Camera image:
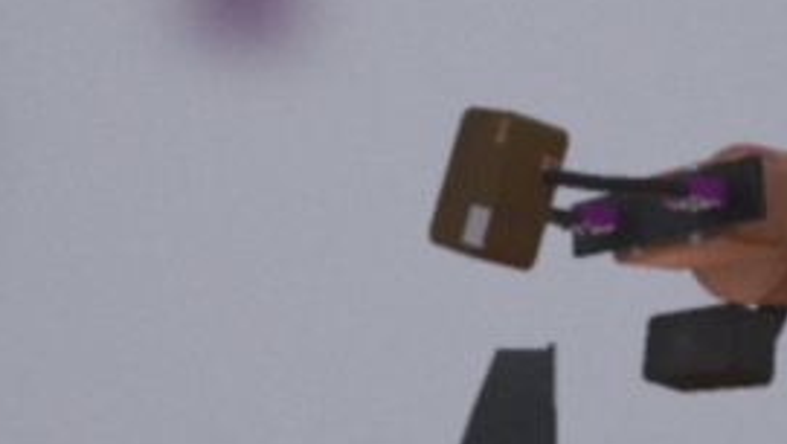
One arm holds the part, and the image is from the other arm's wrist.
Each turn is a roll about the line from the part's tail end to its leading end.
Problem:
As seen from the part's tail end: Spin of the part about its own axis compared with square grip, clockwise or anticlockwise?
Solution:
Anticlockwise
